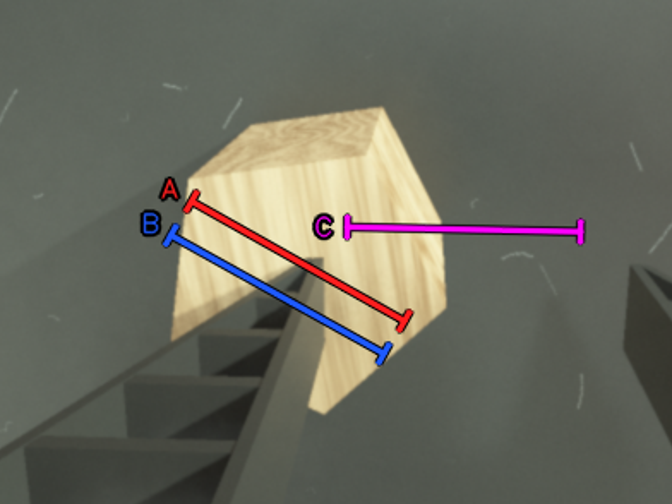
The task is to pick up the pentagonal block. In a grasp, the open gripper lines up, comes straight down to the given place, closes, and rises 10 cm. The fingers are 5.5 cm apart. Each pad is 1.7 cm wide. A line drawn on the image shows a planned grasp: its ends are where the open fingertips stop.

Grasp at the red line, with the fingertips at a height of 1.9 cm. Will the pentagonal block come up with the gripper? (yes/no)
yes
